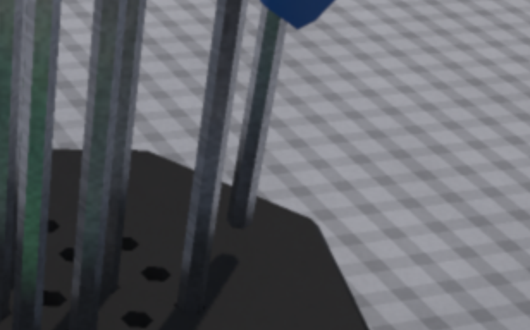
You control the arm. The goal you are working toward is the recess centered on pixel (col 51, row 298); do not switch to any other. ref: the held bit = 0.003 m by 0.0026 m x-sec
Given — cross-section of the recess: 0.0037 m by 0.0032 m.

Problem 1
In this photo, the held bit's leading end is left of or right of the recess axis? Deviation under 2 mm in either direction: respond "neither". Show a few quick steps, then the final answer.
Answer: Tip at x=238, y=223, recess at x=51, y=298
Gap along the axis ≈ 3.5 mm
Pushed straight in, it lands at x=234, y=248
Its miss has a component of 176.4 px right
Scale that way ≈ 8.6 px/mm
Offset = 176.4 / 8.6 = 20.5 mm
Answer: Right
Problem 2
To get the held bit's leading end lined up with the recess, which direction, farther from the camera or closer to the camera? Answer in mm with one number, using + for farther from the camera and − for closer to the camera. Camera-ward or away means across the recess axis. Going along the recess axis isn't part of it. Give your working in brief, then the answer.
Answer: Tip at x=238, y=223, recess at x=51, y=298
Gap along the axis ≈ 3.5 mm
Pushed straight in, it lands at x=234, y=248
Its miss has a component of 70.0 px farther from the camera
Scale that way ≈ 4.5 px/mm
Offset = 70.0 / 4.5 = 15.6 mm
Answer: -15.6
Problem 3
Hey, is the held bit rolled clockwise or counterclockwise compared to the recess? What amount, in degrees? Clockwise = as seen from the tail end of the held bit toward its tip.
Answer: Unclear from this view: probably between 32° clockwise and 4° clockwise. A closer look or another angle would help.
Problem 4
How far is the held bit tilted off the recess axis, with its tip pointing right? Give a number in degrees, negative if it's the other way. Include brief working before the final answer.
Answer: Tip at x=238, y=223
20 mm back along its center line: x=265, y=67
If it were straight, that would be at x=263, y=66
The difference has a component of 1.9 px right
At about 9.1 px/mm, that's 1.9 / 9.1 = 0.2 mm
Its tail end leans asin(0.2 / 20) = 1° that way, so its tip points left
Answer: -1
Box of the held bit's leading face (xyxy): [226, 217, 250, 229]
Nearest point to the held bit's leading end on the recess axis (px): x=52, y=272
